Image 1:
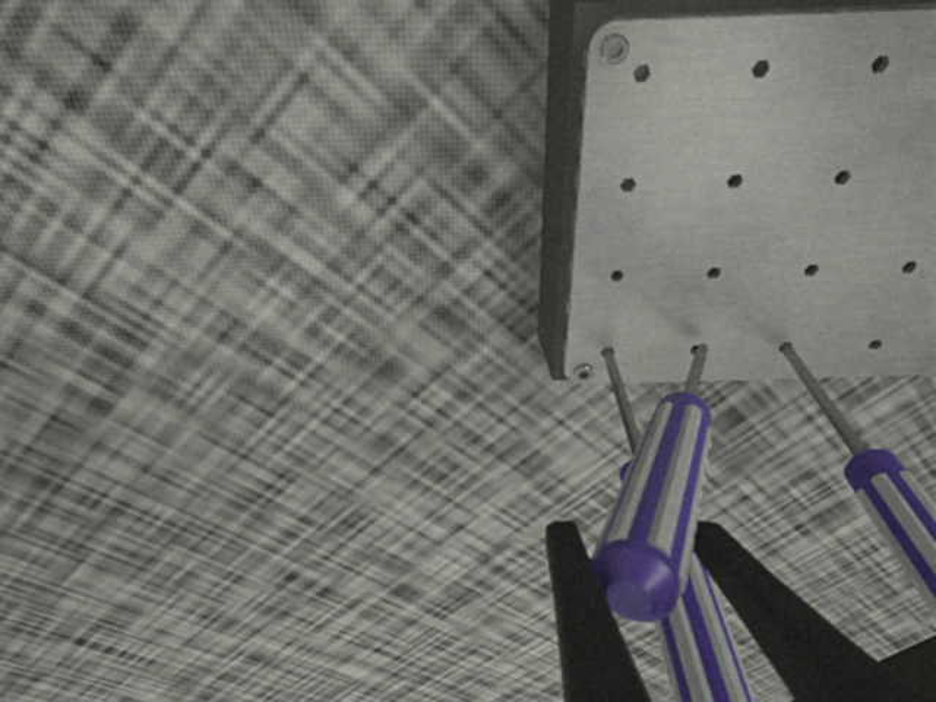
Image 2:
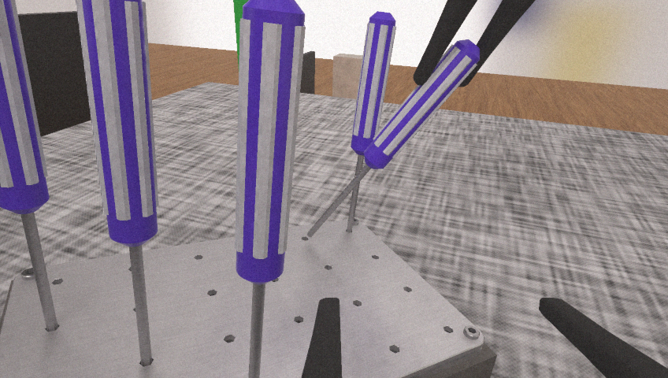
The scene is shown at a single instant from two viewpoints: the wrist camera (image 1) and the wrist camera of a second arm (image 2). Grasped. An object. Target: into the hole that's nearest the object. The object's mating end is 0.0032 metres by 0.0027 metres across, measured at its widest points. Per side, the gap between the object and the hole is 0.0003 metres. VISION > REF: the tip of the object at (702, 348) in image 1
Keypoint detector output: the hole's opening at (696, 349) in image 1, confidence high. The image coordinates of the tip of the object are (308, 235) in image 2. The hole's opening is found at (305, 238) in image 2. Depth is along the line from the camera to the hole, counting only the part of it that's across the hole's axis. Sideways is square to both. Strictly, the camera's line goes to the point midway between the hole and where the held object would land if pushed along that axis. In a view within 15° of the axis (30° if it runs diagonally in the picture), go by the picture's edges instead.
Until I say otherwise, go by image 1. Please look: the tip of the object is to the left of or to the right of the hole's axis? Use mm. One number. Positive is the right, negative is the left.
2

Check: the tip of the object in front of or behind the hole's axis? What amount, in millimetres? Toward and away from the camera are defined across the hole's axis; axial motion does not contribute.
3 mm in front

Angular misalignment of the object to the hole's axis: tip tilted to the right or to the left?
Right

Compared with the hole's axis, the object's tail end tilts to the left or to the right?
Left

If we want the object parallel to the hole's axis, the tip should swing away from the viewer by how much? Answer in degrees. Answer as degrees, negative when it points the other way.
-28

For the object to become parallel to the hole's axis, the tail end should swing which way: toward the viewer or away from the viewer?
Away

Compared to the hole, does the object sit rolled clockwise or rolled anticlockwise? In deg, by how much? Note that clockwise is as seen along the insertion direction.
Can't tell exactly from this view: probably between 36 deg clockwise and 6 deg anticlockwise. I'd look again from closer, or from another side.

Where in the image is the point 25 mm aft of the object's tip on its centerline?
(694, 376)

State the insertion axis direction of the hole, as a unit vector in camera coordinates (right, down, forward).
[0.00, -0.60, 0.80]

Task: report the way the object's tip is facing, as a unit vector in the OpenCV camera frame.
[0.41, -0.30, 0.86]

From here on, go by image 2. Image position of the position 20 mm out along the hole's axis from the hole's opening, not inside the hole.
(308, 203)

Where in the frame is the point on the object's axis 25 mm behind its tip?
(338, 200)

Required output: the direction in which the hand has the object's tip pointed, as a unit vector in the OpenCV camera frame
[-0.59, 0.71, 0.39]

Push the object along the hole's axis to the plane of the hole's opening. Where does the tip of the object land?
(308, 242)

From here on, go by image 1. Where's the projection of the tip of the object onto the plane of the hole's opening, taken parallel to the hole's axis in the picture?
(698, 340)
